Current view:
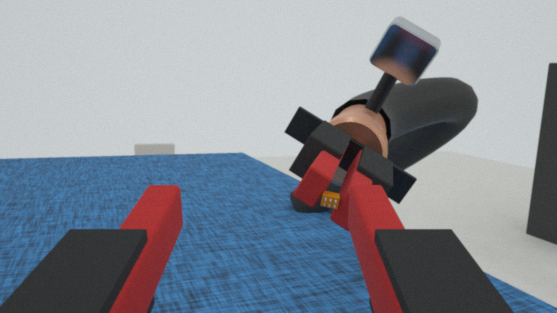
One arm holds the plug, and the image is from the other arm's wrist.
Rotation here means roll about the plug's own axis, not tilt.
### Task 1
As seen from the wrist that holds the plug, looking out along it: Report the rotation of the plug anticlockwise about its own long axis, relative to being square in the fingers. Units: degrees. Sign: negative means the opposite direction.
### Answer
-20
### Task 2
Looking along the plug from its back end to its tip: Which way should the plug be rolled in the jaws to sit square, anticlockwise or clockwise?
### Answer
anticlockwise
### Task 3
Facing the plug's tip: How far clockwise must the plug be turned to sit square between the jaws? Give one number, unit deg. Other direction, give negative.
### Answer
20
